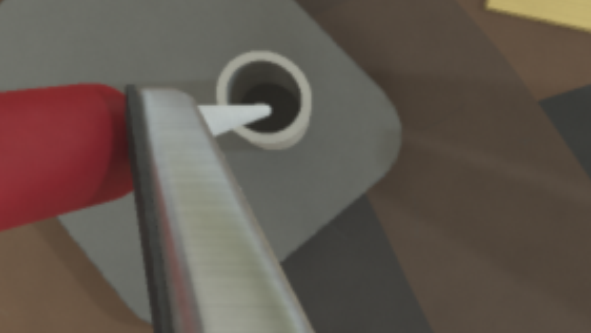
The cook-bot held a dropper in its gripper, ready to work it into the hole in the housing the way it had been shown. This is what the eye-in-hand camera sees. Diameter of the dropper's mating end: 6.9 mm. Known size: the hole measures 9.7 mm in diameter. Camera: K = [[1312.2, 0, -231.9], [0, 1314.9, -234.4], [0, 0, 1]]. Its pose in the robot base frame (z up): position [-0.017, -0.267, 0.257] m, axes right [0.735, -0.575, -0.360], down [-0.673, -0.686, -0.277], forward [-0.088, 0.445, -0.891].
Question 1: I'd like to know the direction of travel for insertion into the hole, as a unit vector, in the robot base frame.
[0.00, 0.00, -1.00]
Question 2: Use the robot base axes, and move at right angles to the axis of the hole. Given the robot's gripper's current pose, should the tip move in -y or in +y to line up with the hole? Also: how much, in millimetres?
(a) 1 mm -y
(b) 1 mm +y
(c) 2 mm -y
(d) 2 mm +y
d
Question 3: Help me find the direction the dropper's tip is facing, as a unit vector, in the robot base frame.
[0.29, -0.11, -0.95]
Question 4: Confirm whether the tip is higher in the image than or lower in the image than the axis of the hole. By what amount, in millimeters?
2 mm lower
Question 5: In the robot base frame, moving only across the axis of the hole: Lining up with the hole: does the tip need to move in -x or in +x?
+x
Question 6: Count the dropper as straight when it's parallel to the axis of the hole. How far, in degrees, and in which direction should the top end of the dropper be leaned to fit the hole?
17° to the right
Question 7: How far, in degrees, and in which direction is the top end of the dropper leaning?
17° to the left
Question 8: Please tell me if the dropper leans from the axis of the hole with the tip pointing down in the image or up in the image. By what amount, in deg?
5 deg up
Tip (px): (265, 110)
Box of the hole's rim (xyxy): [225, 60, 301, 133]
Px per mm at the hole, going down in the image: 7.6
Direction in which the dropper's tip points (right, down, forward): [0.62, 0.14, 0.77]
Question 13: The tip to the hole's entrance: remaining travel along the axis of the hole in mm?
Hard to tell when looking along the axis: roughly 1 to 22 mm. A side view would settle it.
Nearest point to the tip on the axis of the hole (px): (261, 93)
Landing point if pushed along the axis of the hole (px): (266, 113)
